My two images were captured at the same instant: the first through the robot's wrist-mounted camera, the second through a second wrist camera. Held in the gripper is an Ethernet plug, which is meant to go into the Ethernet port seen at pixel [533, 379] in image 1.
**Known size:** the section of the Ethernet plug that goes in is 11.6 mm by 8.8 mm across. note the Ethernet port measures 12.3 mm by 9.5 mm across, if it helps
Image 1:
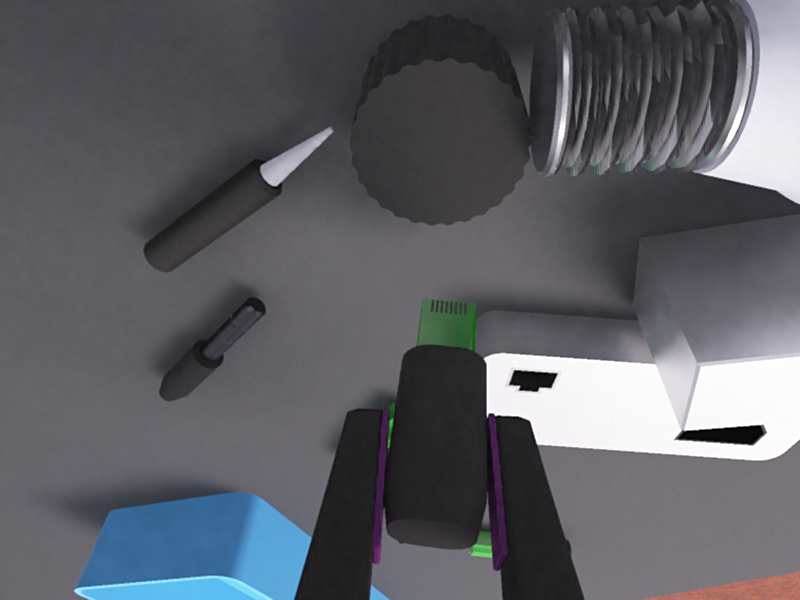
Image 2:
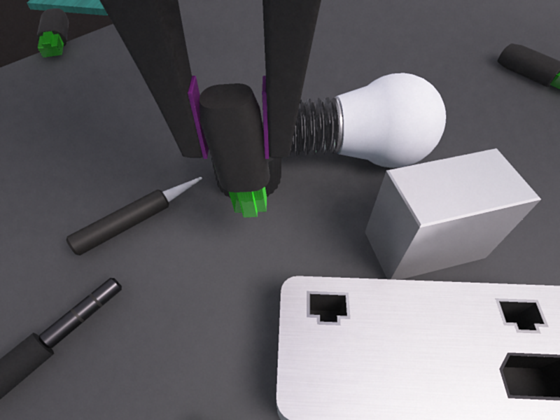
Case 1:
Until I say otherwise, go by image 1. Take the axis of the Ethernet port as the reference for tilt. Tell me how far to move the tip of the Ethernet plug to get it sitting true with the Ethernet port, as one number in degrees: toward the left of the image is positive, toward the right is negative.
4°
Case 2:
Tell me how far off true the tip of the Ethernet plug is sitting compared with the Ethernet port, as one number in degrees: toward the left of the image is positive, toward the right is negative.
-4°
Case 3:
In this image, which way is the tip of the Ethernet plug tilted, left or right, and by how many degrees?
Right, 4 degrees
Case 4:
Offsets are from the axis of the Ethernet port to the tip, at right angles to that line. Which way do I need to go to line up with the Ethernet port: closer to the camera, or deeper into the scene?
Deeper into the scene.
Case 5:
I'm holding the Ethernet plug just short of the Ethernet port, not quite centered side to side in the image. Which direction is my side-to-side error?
Leftward.
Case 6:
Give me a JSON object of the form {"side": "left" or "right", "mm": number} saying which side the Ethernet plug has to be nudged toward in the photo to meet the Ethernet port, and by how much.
{"side": "right", "mm": 19}
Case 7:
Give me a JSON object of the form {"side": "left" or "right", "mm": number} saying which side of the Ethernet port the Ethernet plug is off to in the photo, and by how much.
{"side": "left", "mm": 19}
